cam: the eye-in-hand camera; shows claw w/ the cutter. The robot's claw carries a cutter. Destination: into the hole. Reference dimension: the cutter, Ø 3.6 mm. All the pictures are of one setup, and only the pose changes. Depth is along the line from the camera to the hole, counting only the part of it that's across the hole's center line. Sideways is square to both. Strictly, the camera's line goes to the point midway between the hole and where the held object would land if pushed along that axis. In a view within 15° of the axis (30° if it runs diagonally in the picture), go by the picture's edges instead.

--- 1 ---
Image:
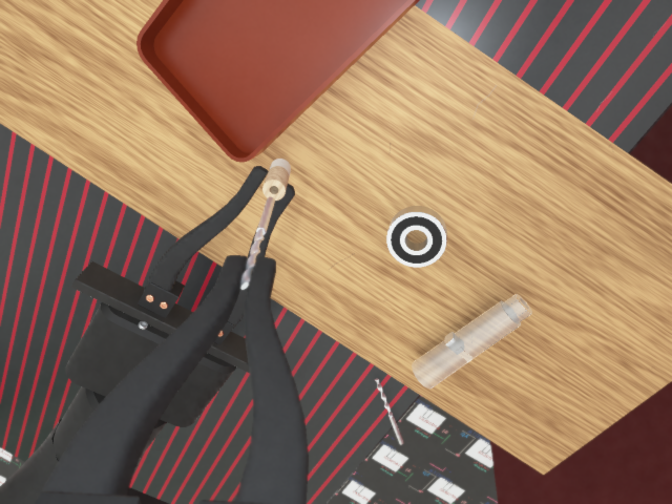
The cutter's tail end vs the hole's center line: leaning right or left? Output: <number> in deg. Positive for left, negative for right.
0.0
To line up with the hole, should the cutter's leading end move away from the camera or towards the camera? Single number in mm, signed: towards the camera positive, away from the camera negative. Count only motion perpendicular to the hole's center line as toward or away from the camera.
0.0
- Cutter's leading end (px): [270, 200]
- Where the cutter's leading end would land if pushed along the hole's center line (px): [274, 190]

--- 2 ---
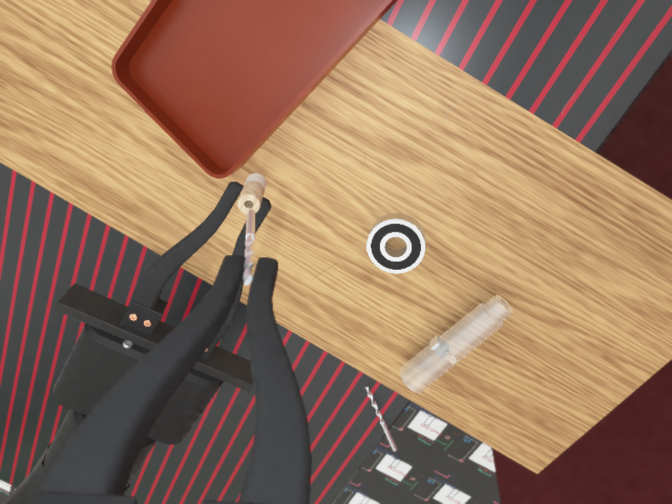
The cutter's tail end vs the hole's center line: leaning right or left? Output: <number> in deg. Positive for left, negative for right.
-5.0
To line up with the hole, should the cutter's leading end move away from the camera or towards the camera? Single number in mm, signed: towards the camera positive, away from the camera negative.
-2.4
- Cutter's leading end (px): [251, 212]
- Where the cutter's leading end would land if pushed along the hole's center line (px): [254, 201]

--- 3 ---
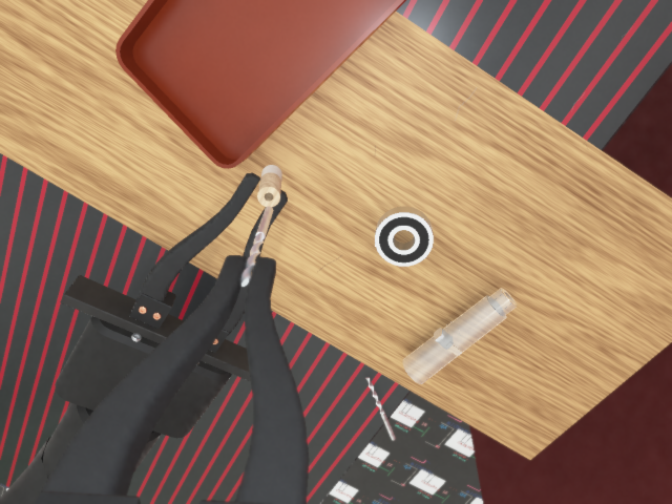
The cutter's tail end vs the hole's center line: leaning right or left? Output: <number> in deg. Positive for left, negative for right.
4.1
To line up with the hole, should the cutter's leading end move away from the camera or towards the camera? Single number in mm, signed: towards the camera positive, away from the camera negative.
1.1
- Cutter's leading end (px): [269, 209]
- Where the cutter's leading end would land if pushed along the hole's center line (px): [270, 199]

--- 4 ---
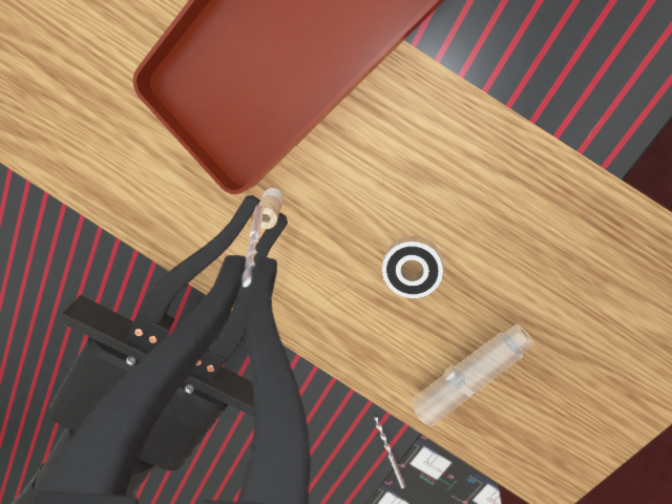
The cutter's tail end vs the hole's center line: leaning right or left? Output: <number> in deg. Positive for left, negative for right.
-5.1
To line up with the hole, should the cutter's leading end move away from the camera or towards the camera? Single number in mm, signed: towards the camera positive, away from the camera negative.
-4.5
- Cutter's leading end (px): [259, 208]
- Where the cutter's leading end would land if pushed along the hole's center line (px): [260, 206]
